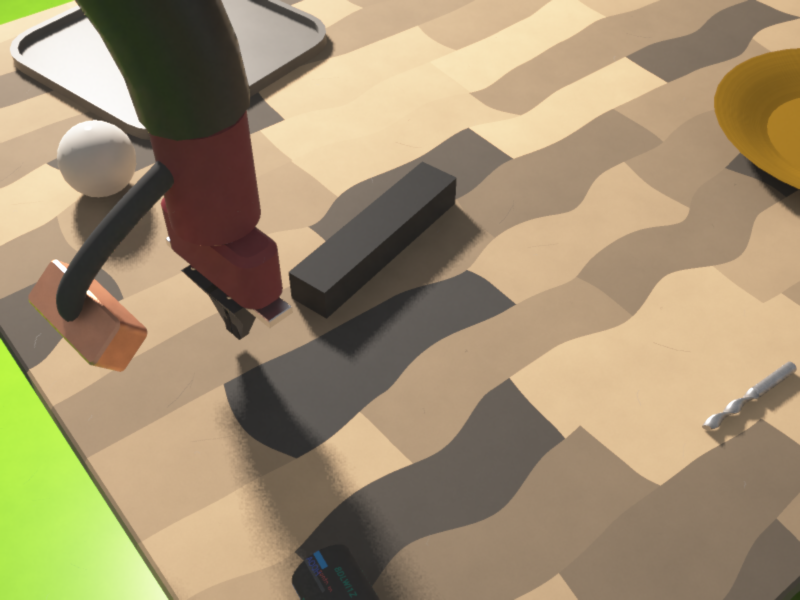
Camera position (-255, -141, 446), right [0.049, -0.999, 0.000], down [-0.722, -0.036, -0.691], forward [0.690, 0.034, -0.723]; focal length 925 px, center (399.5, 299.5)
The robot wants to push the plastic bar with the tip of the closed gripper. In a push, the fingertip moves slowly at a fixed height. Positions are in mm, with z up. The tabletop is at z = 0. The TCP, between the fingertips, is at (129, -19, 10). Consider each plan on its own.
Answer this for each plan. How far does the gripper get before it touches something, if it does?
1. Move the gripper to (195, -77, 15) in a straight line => About 45 mm
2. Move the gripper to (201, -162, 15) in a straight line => About 49 mm
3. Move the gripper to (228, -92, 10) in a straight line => About 45 mm
